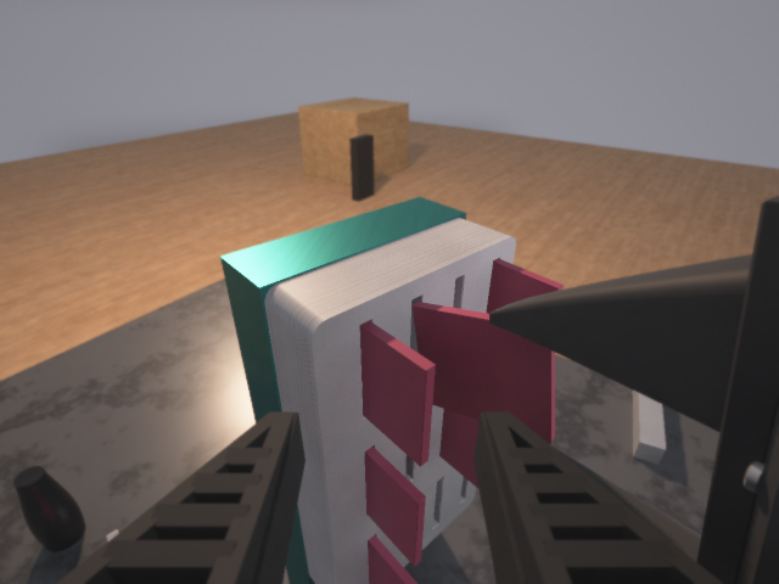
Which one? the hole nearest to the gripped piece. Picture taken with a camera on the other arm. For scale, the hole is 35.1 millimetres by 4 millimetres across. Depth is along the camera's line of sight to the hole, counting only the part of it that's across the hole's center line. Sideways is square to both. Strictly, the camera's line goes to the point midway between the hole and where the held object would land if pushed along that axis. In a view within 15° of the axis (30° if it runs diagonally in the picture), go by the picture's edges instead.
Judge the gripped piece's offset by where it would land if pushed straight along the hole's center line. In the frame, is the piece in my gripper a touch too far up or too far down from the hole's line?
down
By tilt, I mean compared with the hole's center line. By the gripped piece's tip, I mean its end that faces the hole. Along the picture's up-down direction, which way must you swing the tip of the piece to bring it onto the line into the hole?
Upward
